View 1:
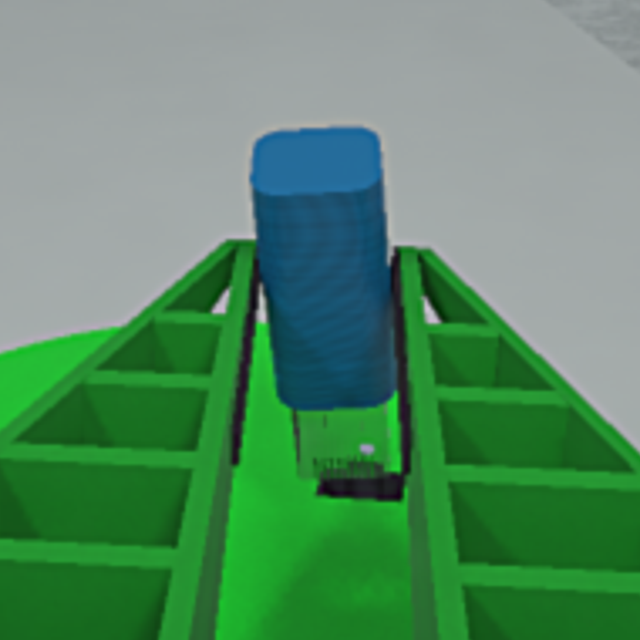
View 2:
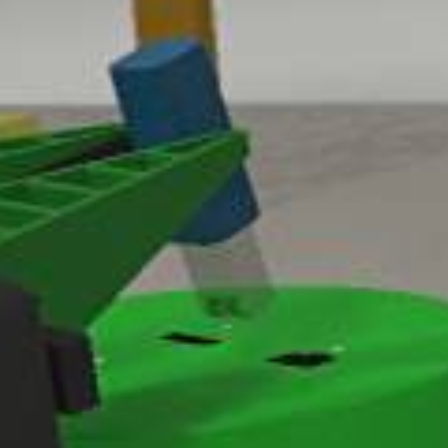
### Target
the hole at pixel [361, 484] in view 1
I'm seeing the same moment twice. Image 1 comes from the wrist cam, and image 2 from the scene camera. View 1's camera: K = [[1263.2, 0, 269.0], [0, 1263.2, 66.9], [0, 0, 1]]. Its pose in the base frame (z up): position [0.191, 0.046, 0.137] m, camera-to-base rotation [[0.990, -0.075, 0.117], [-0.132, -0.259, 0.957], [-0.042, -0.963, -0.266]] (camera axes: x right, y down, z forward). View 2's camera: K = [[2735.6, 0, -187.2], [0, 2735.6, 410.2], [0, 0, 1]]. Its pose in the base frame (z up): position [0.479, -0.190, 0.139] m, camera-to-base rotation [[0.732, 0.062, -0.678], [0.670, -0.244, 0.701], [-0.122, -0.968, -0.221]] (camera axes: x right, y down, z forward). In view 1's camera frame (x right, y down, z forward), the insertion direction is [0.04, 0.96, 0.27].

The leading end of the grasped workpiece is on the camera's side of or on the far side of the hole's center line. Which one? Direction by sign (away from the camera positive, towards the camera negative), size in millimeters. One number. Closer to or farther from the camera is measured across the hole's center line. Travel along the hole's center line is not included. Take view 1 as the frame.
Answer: -11.3
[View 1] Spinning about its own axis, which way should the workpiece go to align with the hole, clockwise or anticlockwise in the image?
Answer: It should go clockwise.
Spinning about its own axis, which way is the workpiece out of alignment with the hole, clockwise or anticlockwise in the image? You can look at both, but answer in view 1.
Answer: It's out anticlockwise.
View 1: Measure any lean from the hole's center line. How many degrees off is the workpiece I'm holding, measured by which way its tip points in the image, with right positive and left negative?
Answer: 3°
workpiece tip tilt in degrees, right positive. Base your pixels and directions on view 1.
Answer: 3
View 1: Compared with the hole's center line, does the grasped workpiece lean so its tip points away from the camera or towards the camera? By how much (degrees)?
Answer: 15° away
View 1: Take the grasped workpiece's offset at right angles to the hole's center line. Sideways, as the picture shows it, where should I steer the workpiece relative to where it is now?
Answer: Further right
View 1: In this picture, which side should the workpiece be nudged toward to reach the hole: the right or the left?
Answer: It should be nudged toward the right.
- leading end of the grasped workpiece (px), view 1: (344, 459)
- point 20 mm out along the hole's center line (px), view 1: (358, 355)
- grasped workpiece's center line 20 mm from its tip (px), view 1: (333, 343)
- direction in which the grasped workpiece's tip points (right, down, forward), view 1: [0.10, 0.86, 0.50]
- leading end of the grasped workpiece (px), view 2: (239, 309)
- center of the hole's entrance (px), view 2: (300, 360)
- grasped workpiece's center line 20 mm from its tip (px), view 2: (204, 202)
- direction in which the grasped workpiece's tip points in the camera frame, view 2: [0.35, 0.88, 0.32]
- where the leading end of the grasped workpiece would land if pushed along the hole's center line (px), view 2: (245, 373)
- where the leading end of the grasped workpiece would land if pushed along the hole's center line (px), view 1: (347, 535)
